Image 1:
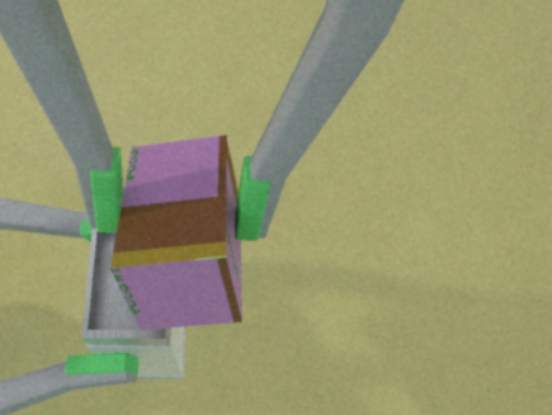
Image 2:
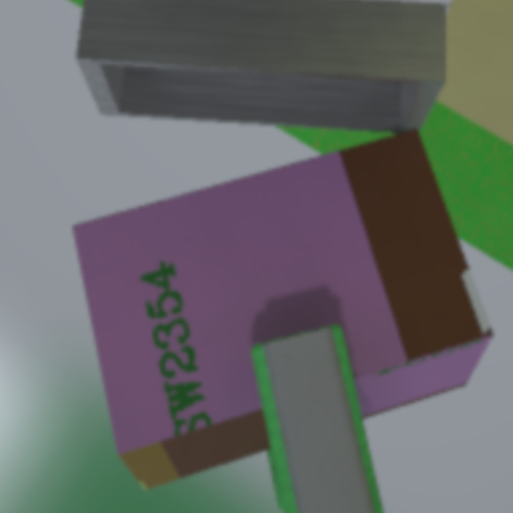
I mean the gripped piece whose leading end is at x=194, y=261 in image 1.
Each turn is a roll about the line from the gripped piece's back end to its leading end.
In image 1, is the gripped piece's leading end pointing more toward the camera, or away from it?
away

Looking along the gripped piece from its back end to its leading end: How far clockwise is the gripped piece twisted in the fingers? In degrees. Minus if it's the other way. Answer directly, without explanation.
1

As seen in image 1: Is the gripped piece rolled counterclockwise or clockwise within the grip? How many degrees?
clockwise, 1 deg
